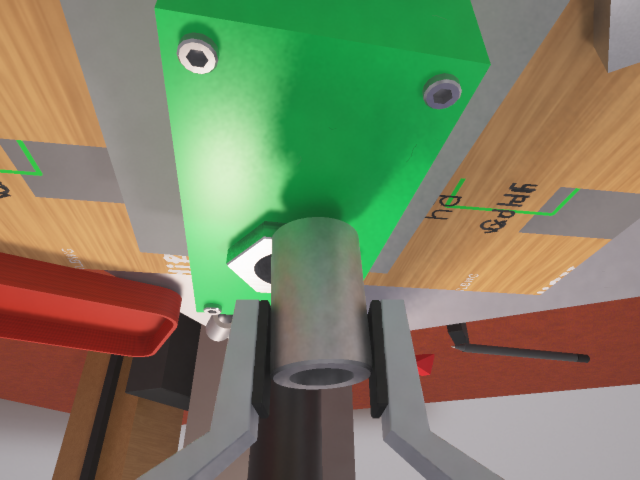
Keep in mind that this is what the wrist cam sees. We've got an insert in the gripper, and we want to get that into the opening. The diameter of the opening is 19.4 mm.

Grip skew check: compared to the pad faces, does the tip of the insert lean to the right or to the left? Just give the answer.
left

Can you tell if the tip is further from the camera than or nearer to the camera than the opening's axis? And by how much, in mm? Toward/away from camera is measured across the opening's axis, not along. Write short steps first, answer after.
Tip at (315, 241), opening at (292, 271)
Gap along the axis ≈ 1.5 mm
Pushed straight in, it lands at (315, 235)
Its miss has a component of 35.4 px nearer to the camera
Scale that way ≈ 2.12 px/mm
Offset = 35.4 / 2.12 = 16.7 mm
Final answer: nearer, 16.7 mm

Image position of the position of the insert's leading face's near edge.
(316, 217)

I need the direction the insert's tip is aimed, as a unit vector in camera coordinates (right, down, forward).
[-0.05, -0.85, 0.53]

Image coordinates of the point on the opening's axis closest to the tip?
(292, 276)
